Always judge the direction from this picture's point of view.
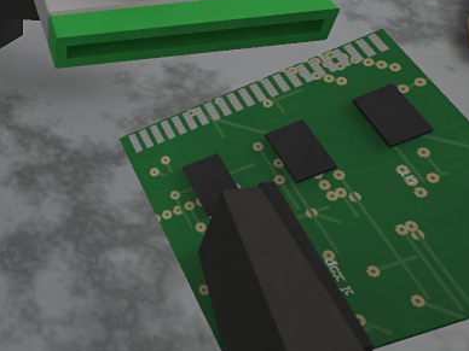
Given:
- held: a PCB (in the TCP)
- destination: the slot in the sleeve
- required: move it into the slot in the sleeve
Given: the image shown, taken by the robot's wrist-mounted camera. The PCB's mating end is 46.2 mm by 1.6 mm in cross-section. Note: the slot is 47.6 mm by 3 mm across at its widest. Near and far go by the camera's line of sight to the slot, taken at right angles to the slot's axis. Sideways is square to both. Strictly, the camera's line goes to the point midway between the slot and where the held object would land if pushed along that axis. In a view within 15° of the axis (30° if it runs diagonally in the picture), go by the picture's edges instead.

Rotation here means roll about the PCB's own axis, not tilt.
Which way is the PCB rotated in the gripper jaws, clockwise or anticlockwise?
anticlockwise
